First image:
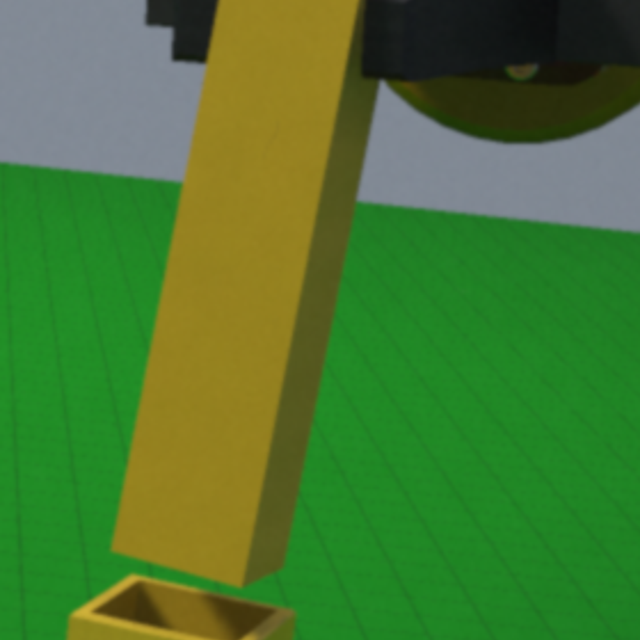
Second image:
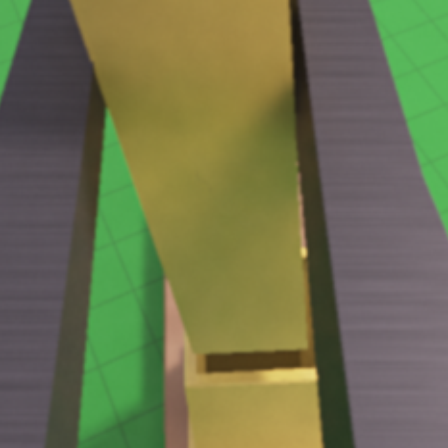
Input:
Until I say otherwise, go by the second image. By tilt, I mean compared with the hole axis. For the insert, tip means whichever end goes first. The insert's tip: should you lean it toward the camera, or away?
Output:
toward
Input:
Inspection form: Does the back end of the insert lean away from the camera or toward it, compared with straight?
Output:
The back end leans 4° toward the camera.
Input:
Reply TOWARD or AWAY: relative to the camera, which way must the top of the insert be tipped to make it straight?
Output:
AWAY
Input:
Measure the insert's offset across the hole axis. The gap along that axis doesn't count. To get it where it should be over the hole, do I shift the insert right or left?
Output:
right
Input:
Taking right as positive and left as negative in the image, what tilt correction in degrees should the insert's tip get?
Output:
-3°
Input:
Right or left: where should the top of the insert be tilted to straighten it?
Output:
right
